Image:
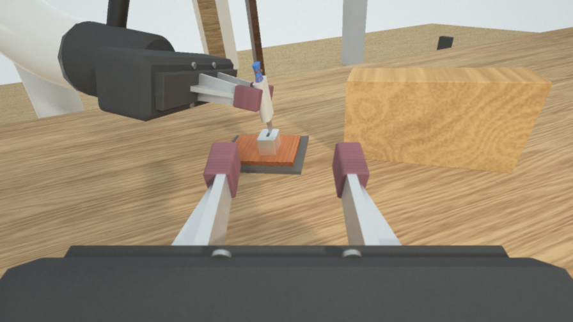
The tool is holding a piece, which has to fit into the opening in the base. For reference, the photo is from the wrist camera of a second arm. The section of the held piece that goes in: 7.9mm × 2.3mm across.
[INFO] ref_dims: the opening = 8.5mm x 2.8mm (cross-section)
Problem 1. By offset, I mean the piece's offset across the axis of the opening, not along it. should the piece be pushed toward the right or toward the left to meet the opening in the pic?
toward the left

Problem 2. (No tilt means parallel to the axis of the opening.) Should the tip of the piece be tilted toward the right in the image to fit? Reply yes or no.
no

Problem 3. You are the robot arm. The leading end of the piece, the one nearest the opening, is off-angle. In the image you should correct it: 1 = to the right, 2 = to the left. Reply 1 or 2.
2

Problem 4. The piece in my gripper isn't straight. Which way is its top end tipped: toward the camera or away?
Toward the camera.

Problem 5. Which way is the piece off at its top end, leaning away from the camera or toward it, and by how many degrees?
Toward the camera, 3.4°
